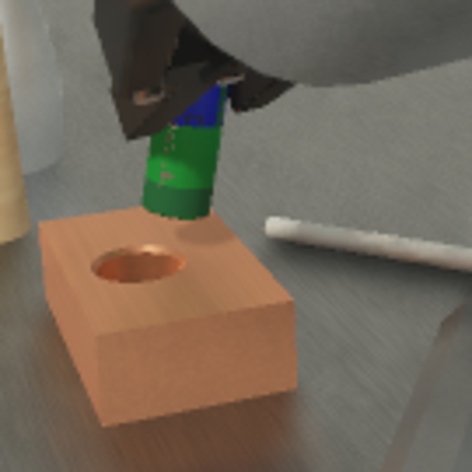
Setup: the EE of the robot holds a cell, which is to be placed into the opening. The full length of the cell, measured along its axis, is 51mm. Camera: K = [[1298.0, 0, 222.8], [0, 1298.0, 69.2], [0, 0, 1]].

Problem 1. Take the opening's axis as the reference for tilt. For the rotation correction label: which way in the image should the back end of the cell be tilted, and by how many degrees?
Left, 12°

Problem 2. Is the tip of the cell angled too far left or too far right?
Too far left

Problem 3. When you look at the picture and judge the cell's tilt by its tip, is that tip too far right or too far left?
The tip is too far left.

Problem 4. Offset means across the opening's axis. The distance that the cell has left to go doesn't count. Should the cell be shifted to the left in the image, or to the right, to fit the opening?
It should be shifted to the left.

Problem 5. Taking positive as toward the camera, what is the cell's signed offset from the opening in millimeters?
-7 mm

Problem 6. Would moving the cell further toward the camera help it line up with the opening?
Yes

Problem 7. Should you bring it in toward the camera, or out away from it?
In toward the camera
